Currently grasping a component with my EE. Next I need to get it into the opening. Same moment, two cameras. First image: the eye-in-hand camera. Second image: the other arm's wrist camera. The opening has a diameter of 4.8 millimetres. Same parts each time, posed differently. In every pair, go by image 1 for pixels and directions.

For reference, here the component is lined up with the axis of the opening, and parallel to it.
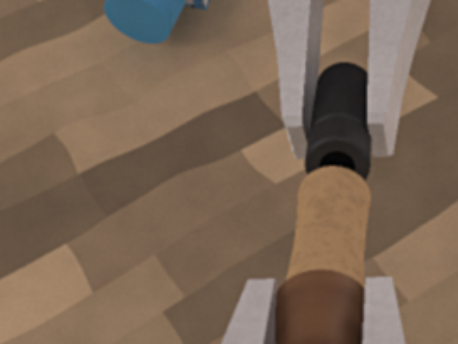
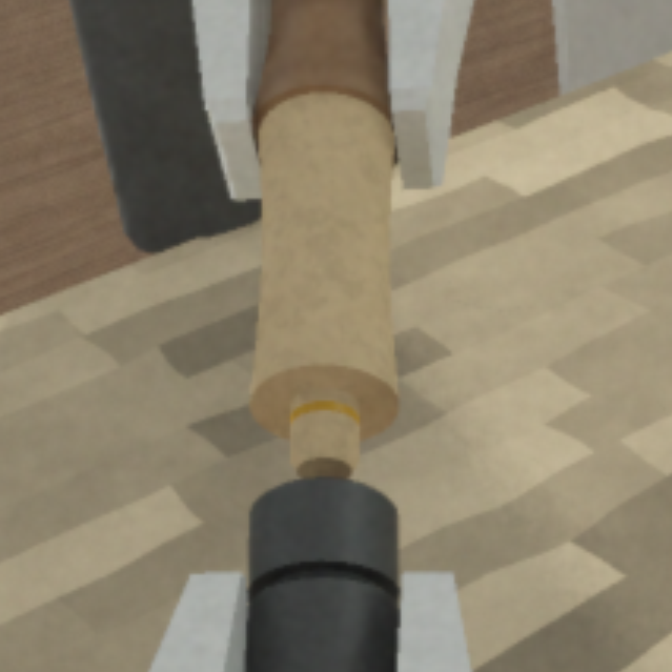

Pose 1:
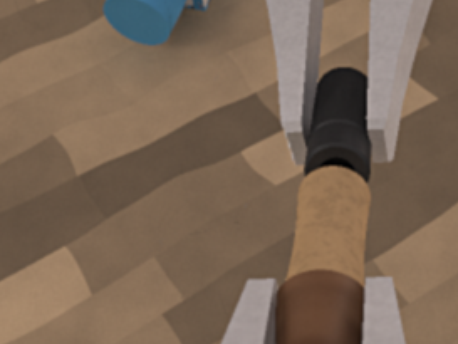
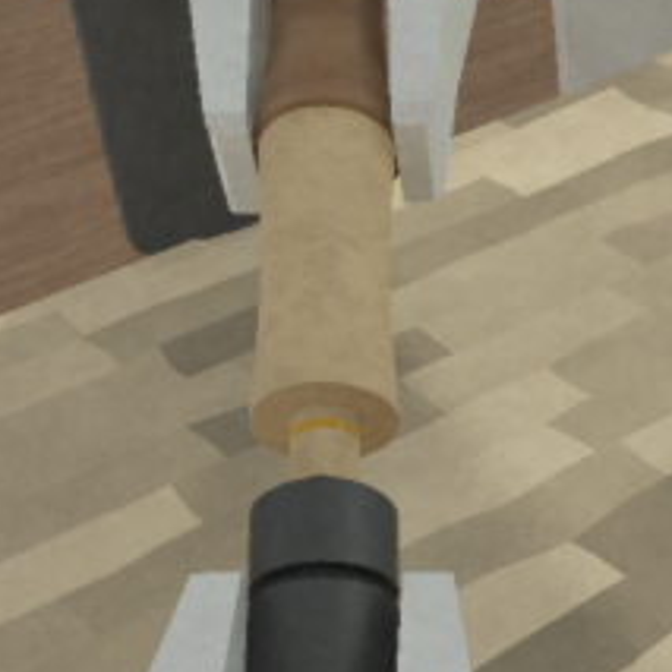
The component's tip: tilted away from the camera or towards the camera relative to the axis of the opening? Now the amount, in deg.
0°

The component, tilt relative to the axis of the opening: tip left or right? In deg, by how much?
0°

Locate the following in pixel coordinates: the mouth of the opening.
(337, 172)

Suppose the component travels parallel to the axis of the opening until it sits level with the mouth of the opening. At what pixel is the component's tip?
(336, 171)

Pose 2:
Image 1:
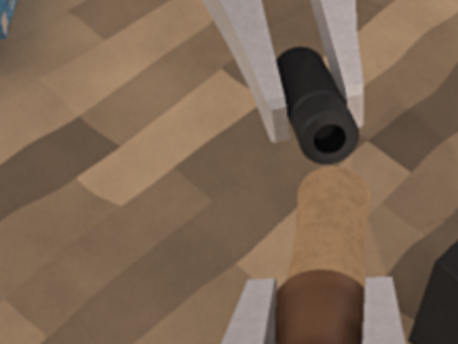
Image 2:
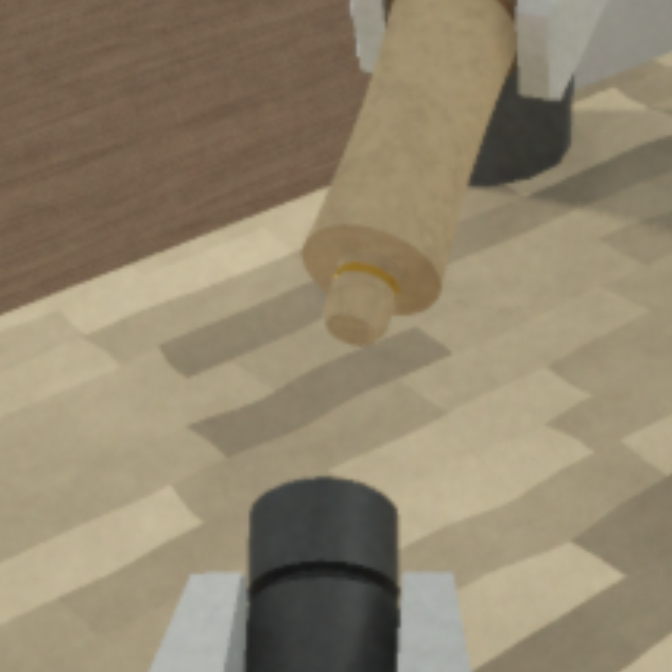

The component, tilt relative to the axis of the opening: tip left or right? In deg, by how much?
right, 15°

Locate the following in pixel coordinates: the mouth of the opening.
(329, 139)

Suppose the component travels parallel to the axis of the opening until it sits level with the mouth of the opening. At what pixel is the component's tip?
(317, 133)

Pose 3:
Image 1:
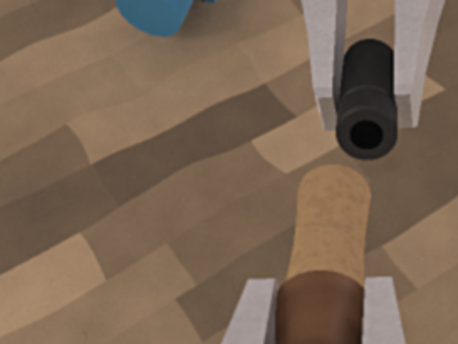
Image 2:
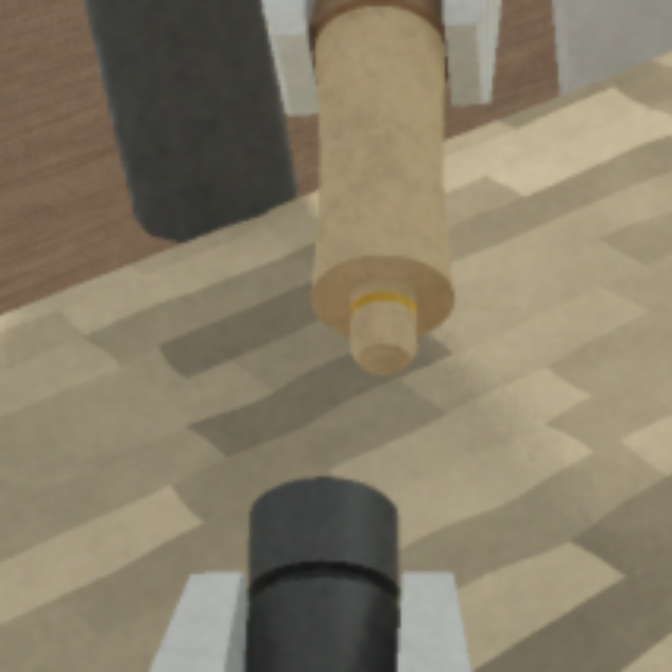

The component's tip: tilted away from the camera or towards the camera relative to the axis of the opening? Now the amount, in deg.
towards, 1°

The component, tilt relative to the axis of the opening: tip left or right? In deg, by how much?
0°

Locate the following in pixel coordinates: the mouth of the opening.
(366, 135)

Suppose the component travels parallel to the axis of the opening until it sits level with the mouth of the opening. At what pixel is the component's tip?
(340, 134)

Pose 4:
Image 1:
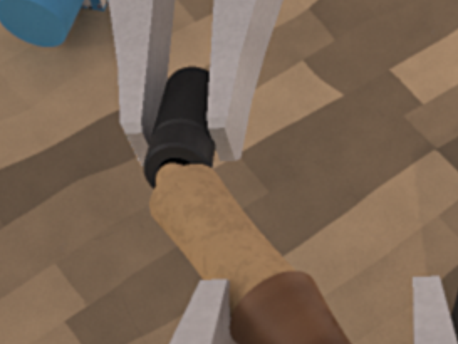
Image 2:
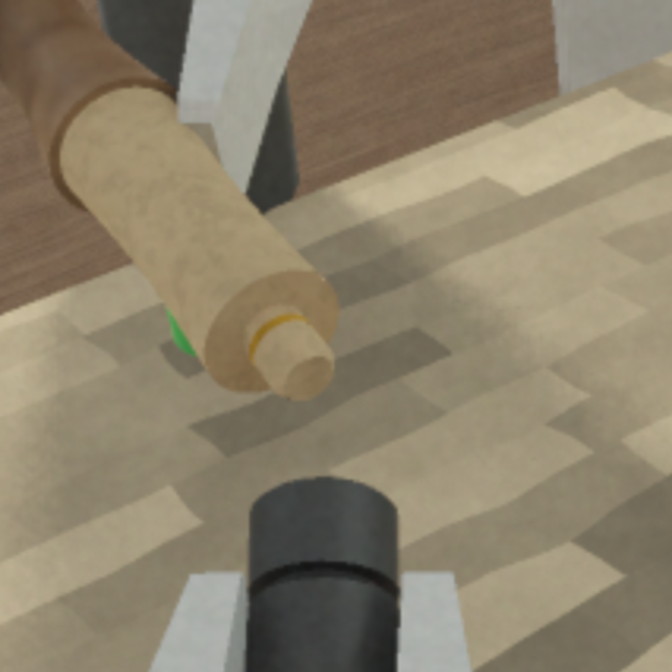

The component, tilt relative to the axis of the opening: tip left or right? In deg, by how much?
left, 32°

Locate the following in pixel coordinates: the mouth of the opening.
(177, 172)

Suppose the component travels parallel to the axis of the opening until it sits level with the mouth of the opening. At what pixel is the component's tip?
(175, 146)
